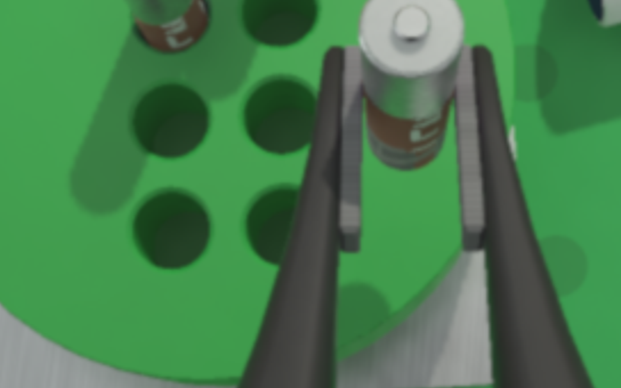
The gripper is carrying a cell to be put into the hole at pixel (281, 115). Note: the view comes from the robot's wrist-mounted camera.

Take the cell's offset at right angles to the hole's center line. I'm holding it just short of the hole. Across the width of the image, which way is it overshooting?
To the right.
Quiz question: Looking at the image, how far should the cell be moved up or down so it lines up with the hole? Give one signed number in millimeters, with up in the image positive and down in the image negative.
+8.0 mm
